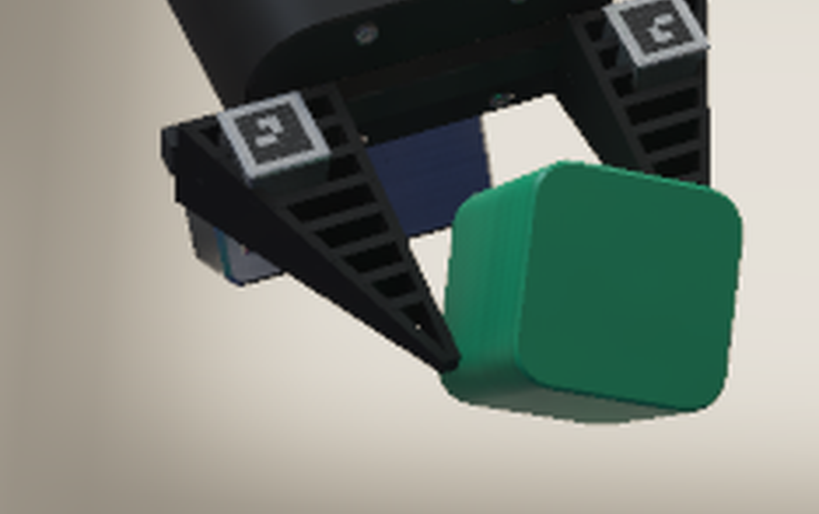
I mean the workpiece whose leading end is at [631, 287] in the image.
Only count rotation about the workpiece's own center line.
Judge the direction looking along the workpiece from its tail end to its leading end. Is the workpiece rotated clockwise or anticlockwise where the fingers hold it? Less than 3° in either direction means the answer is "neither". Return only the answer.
Anticlockwise
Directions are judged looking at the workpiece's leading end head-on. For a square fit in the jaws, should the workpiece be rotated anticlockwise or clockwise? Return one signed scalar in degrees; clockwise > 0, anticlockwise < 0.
-26
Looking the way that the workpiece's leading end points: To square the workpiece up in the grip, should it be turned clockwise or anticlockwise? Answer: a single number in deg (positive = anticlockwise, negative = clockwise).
-26
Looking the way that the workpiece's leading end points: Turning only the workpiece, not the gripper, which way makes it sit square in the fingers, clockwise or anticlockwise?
Clockwise
